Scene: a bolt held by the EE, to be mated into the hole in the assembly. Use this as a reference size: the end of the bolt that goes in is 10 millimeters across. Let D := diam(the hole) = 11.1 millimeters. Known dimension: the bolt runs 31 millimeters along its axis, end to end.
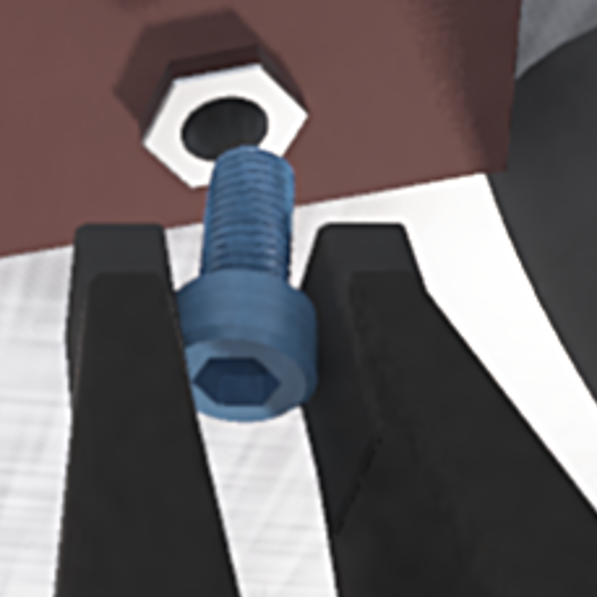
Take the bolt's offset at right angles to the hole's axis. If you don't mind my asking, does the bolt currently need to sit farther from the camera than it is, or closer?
farther
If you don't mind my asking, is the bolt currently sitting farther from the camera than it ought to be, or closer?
closer
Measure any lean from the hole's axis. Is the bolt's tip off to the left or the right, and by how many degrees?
The right, 12°
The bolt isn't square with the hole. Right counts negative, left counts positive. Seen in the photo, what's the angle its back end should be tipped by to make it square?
-12°
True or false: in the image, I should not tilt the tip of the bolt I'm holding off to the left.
False
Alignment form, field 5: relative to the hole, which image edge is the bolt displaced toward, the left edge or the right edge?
Right edge
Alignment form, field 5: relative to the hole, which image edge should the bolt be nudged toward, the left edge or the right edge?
Left edge
